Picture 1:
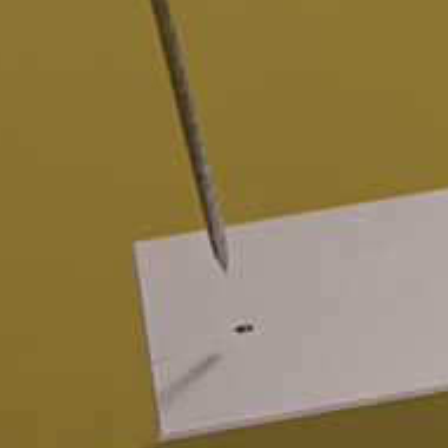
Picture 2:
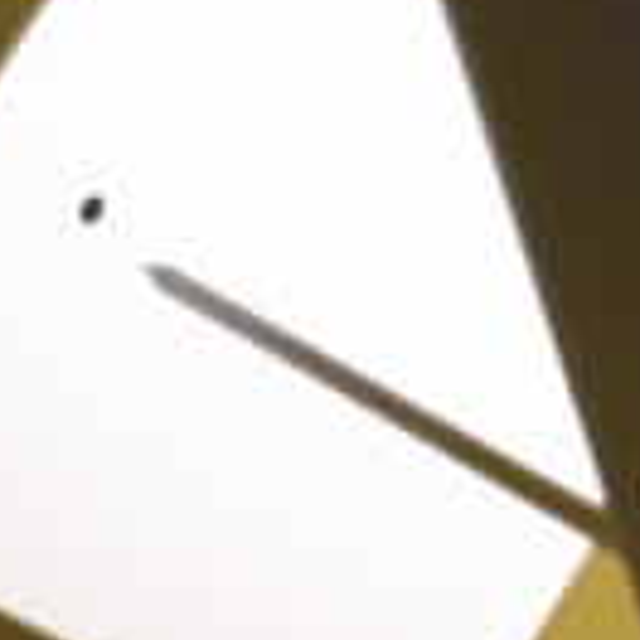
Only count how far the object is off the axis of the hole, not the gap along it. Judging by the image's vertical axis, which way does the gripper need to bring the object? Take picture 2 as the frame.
Up
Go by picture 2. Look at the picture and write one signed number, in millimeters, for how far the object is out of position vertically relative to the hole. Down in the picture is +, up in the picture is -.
+1.4 mm
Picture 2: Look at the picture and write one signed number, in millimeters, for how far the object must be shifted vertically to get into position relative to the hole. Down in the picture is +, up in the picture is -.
-1.4 mm
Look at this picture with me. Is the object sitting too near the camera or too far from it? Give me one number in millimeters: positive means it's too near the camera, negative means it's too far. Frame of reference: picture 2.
+1.0 mm
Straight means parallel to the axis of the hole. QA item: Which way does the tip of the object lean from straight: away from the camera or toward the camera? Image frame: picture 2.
The tip leans 4° away from the camera.
